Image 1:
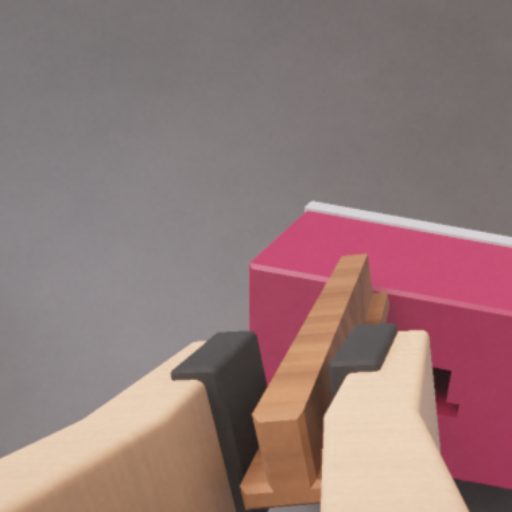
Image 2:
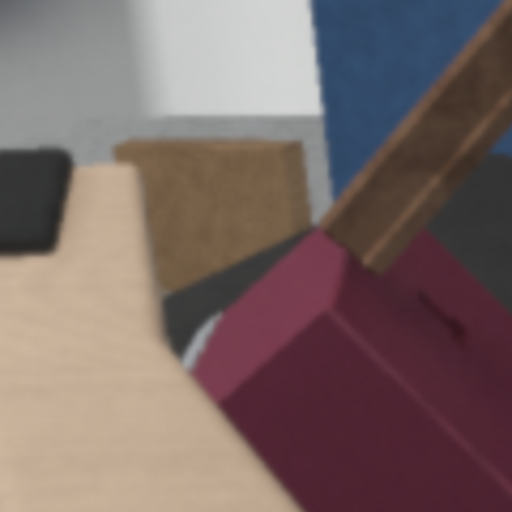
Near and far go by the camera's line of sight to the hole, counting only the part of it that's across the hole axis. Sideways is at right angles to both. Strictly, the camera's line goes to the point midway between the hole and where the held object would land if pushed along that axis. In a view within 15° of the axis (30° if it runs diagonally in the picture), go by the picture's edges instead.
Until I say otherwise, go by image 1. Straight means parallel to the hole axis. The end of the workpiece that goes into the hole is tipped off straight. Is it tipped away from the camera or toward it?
away
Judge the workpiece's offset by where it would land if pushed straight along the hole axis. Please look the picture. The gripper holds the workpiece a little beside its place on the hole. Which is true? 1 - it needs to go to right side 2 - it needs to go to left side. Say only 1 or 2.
1
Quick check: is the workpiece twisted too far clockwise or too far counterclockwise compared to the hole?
counterclockwise
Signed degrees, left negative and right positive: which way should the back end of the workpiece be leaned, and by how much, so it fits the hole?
-4°
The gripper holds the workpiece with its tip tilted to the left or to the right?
The tip is tilted to the left.
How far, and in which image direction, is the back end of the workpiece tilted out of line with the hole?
4° to the right
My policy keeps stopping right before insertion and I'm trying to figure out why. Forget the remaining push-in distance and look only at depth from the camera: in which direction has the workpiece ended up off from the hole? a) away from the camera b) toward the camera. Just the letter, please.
b
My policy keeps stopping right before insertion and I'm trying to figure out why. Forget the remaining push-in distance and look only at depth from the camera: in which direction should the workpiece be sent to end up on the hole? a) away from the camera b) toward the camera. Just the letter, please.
a
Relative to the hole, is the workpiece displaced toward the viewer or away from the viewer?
Toward the viewer
